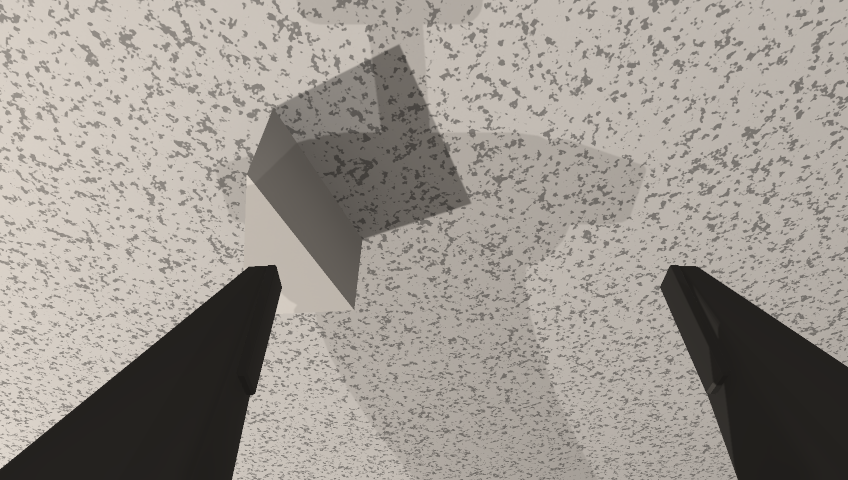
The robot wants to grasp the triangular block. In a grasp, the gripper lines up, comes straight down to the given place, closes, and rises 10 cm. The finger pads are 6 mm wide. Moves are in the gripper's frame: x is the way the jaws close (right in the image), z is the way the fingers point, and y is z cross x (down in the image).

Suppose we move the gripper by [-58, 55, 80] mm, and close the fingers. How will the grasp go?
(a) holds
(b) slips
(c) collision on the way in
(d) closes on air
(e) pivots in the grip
a

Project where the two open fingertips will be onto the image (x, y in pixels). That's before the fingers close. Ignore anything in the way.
[192, 220] and [391, 220]

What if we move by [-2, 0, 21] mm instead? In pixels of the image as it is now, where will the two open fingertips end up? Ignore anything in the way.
[287, 206] and [623, 206]

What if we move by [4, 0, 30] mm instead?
[323, 181] and [640, 181]

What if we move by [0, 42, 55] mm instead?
[336, 240] and [566, 240]

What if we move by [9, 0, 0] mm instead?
[326, 275] and [710, 275]
